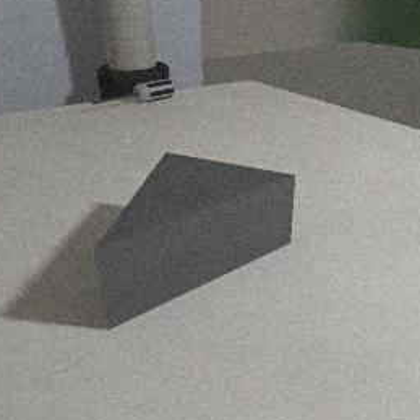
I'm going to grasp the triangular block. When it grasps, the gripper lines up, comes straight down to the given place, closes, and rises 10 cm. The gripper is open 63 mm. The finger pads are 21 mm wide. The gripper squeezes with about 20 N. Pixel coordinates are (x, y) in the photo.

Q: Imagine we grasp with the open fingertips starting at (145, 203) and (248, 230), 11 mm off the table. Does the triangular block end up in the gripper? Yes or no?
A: No
